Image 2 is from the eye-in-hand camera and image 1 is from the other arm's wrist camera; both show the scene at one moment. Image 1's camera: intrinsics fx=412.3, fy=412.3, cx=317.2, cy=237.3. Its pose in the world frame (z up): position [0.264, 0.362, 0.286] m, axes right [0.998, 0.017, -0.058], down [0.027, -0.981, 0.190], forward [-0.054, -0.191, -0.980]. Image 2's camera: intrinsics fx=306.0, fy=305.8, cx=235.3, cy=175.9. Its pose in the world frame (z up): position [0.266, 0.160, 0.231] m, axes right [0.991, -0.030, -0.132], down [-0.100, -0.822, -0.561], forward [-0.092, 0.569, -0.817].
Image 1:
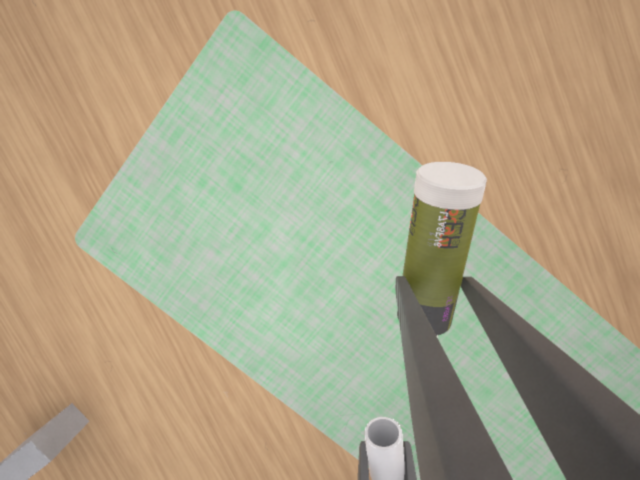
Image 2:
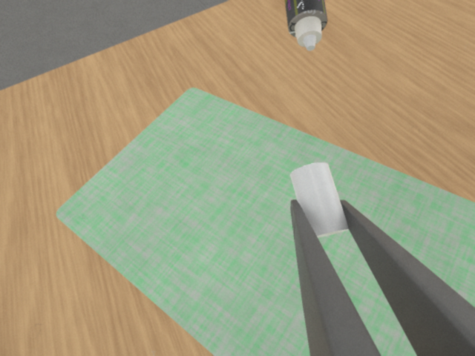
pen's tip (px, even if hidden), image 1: (418, 343)
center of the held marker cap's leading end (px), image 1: (383, 432)
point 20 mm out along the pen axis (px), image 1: (412, 379)
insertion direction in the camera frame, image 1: [0.01, -0.85, -0.52]
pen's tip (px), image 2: (310, 48)
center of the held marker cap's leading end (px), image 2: (308, 169)
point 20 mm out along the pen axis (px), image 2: (316, 85)
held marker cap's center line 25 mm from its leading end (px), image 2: (325, 224)
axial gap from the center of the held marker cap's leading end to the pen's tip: 59.8 mm
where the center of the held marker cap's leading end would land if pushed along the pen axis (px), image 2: (294, 53)
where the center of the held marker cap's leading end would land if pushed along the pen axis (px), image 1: (397, 337)

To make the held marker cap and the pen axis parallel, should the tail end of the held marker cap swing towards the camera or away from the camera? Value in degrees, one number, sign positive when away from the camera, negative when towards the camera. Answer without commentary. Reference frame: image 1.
0

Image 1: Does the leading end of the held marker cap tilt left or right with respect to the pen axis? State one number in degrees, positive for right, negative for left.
-9

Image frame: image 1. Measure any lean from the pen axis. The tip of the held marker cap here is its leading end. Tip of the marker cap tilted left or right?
Left

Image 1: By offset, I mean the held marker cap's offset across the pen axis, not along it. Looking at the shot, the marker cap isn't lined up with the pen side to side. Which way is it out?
Left

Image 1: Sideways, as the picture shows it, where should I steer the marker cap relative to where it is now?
Further right

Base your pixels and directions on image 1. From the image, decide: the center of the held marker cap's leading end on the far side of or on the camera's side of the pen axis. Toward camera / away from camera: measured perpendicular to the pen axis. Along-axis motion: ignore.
far side

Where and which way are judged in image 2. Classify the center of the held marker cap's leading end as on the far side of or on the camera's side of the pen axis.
far side

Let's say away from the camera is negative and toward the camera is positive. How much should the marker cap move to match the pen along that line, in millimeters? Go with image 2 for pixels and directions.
+1.4 mm
